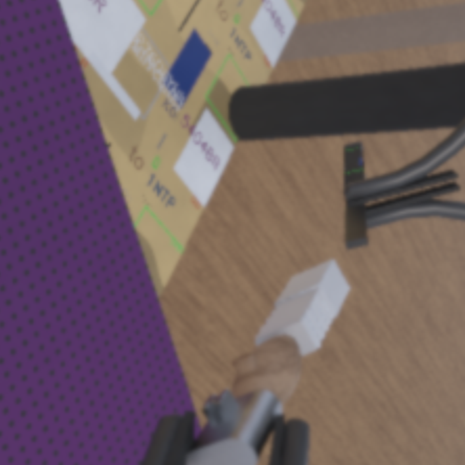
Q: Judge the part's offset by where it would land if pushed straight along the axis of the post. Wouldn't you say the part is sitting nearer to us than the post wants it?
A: No
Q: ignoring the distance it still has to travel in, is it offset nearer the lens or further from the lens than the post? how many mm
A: further from the lens, 6.7 mm
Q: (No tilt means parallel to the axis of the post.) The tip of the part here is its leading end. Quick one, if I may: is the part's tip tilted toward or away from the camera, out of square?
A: Toward
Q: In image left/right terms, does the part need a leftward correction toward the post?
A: No
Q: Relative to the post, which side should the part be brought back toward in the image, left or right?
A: Right
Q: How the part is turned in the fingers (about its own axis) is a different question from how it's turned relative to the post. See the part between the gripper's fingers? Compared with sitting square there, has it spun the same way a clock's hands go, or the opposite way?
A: It has spun the opposite way to a clock's hands, by 31°.
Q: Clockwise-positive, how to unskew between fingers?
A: +31°
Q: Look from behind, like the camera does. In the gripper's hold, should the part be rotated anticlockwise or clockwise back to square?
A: It should be rotated clockwise by 31 degrees.
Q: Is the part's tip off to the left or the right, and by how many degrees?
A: The right, 12°
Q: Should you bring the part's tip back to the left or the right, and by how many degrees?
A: The left, 12°
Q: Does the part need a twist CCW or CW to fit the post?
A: It needs a 15° twist CW.
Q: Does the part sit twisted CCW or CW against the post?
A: It sits twisted 15° CCW.
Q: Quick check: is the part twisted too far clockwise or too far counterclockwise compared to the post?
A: counterclockwise
